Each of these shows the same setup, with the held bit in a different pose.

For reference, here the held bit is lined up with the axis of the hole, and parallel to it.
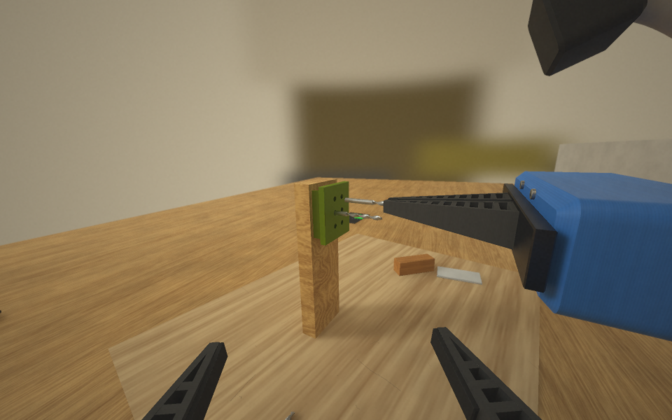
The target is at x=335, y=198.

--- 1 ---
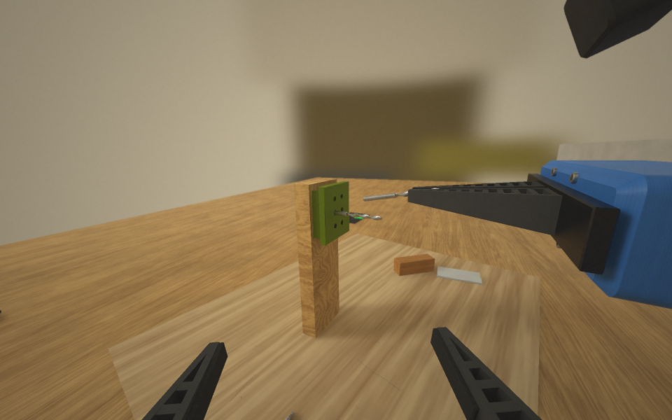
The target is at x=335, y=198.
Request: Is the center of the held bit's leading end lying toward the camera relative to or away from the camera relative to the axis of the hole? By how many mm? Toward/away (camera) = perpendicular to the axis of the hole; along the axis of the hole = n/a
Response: 0 mm
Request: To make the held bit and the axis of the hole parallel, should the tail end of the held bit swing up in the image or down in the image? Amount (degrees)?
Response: 12° down
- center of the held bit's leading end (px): x=363, y=199
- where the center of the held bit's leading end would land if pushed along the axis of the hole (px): x=335, y=196

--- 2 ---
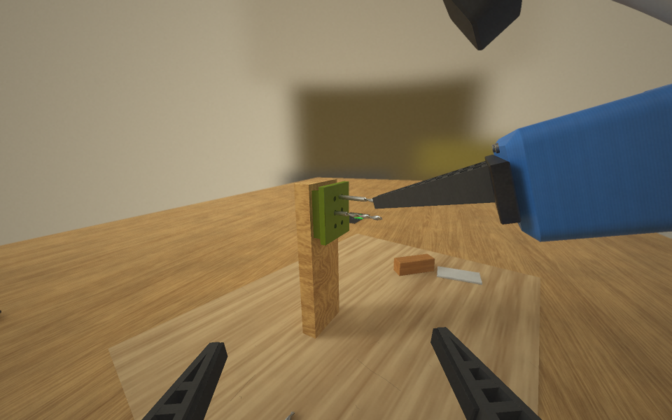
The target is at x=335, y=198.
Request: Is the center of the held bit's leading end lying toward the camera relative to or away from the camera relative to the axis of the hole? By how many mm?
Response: 6 mm away
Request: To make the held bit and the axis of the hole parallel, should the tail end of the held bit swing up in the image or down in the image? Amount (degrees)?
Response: 1° up
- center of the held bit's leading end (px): x=339, y=196
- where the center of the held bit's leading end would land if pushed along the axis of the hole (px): x=339, y=196

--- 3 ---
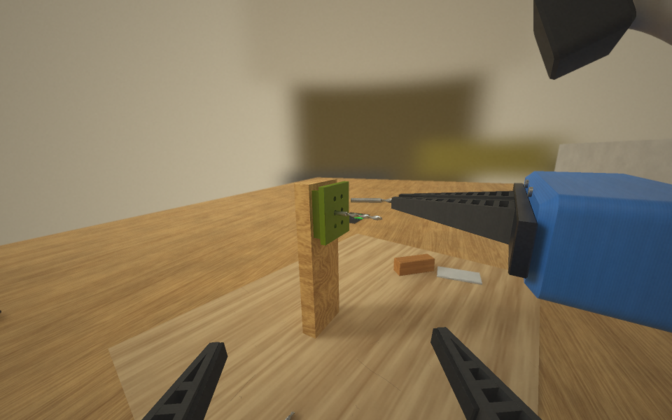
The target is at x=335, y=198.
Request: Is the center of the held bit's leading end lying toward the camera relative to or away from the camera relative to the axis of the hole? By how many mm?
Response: 3 mm away
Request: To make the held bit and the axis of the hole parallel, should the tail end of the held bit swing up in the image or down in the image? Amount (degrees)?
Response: 5° down
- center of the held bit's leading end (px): x=350, y=200
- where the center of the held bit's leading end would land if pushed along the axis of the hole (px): x=336, y=198

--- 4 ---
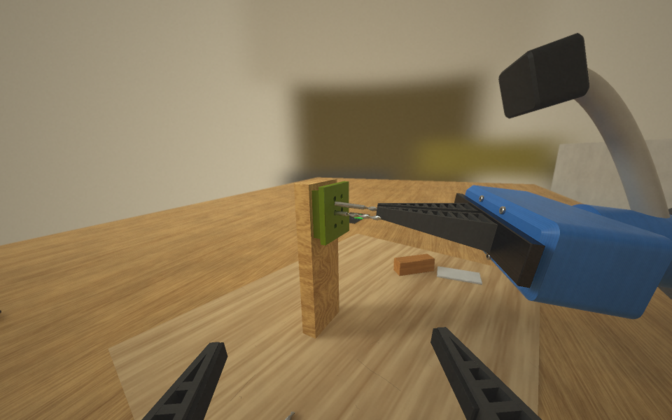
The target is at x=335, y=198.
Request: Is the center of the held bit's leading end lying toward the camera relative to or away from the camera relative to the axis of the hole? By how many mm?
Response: 1 mm toward
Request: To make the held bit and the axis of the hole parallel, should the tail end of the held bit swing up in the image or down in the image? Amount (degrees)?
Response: 2° up
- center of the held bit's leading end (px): x=334, y=203
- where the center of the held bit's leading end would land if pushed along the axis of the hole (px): x=334, y=203

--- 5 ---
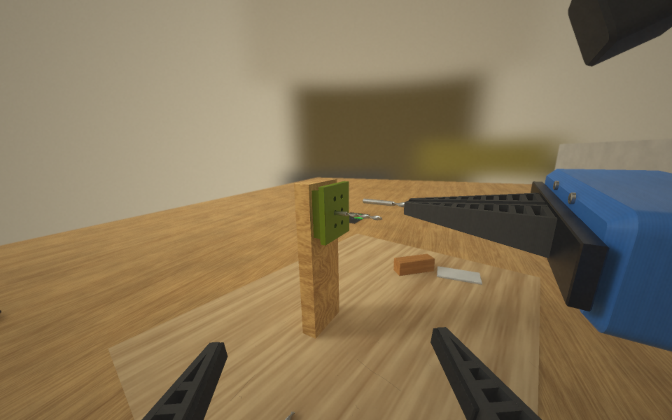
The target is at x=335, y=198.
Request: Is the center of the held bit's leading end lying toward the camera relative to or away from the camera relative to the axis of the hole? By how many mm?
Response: 2 mm away
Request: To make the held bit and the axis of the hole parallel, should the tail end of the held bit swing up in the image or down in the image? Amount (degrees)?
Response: 0°
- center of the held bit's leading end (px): x=363, y=200
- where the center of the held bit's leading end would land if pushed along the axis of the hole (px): x=336, y=198

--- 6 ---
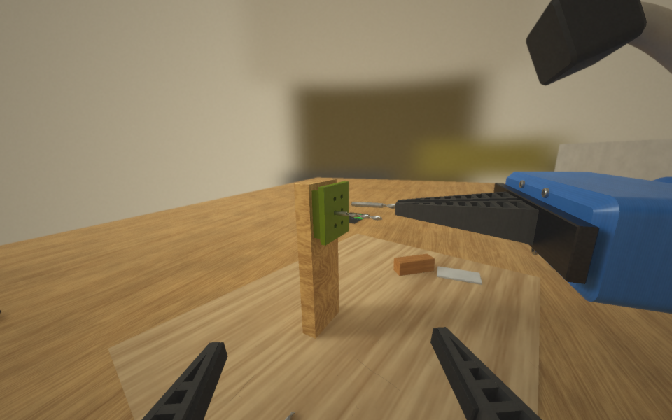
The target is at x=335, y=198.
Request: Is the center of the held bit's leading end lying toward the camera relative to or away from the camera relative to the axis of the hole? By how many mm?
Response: 1 mm toward
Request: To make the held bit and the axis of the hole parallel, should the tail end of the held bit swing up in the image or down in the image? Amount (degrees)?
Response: 2° down
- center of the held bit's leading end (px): x=352, y=203
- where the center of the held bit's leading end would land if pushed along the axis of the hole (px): x=334, y=201

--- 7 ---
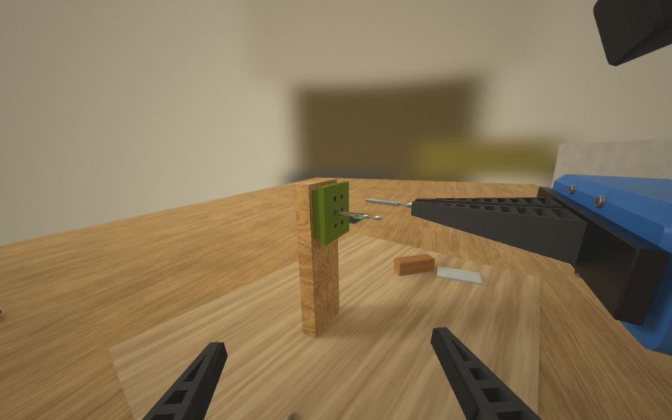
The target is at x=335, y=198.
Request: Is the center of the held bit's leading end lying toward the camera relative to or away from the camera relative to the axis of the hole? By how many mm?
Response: 7 mm toward
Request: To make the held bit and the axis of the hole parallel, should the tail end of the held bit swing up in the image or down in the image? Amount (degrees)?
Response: 2° up
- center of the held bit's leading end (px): x=366, y=199
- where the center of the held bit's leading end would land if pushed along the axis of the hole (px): x=330, y=196
